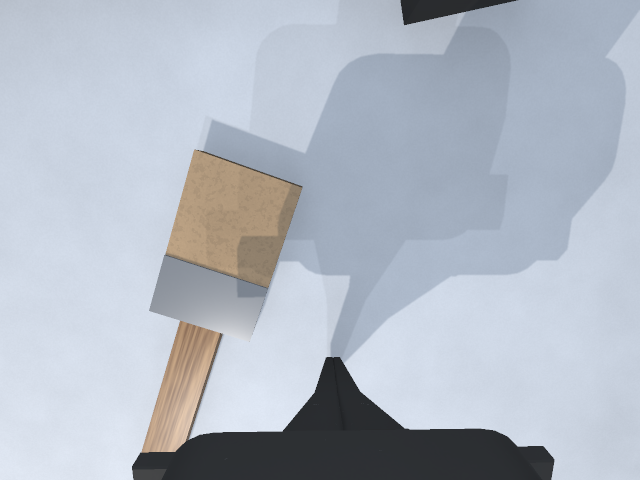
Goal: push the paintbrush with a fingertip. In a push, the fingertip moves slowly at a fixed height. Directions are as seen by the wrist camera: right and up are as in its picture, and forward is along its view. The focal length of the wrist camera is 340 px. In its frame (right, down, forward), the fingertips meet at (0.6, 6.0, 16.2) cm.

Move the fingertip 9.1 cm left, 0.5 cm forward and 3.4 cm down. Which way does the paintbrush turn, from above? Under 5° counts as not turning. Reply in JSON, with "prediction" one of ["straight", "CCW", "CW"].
{"prediction": "CW"}
